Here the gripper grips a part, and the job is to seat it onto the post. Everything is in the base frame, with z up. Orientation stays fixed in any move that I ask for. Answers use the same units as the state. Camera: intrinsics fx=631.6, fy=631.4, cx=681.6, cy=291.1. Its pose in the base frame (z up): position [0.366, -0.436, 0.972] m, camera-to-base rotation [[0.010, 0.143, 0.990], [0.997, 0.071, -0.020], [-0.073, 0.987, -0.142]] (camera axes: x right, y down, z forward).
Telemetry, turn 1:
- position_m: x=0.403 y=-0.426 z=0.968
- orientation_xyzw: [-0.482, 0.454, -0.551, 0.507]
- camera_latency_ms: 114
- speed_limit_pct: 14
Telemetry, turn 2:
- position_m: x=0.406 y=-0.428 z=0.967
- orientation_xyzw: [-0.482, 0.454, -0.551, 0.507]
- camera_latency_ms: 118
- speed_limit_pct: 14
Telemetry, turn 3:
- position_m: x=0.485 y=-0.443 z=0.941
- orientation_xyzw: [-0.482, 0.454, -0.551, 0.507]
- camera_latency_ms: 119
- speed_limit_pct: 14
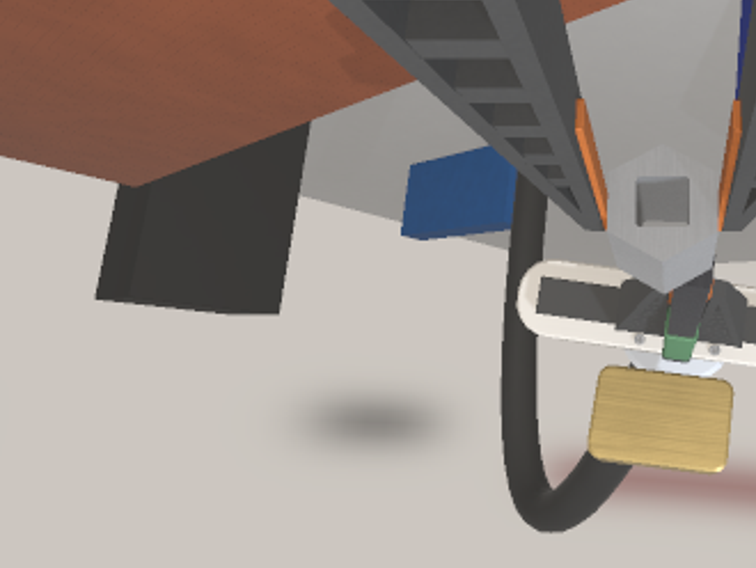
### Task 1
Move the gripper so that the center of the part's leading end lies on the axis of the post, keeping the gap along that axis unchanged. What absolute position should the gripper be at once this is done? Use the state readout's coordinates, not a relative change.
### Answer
x=0.486 y=-0.435 z=0.939
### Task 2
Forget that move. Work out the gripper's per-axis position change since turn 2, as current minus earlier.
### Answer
x=0.079 y=-0.015 z=-0.026
